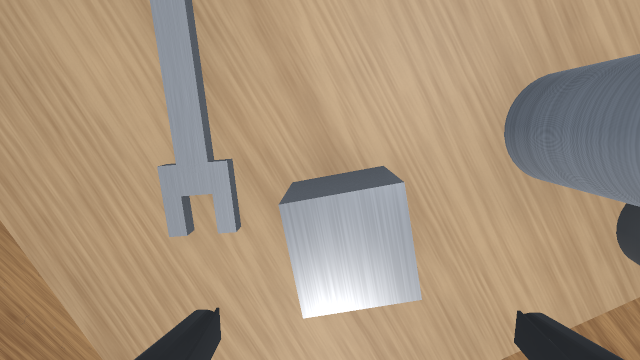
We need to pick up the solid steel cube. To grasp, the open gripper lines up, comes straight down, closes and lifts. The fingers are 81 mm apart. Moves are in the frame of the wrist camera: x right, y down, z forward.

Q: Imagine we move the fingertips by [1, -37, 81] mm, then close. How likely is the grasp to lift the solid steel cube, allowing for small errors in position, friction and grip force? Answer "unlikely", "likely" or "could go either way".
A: could go either way

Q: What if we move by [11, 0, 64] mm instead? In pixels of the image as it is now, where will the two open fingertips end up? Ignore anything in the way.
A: [284, 264] and [457, 265]
